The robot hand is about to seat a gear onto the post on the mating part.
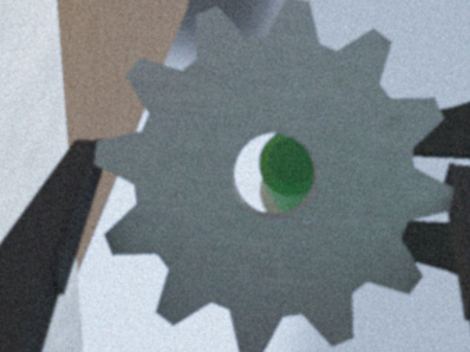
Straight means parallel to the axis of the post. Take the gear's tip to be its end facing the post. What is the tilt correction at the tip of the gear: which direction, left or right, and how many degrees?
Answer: Right, 3°
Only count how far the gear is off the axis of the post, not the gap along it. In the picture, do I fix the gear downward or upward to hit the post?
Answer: Fix it upward in the picture.
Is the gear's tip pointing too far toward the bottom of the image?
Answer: No
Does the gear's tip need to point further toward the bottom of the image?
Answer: Yes
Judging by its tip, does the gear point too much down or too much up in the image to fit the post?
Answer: up
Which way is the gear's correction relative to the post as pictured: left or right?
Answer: Right
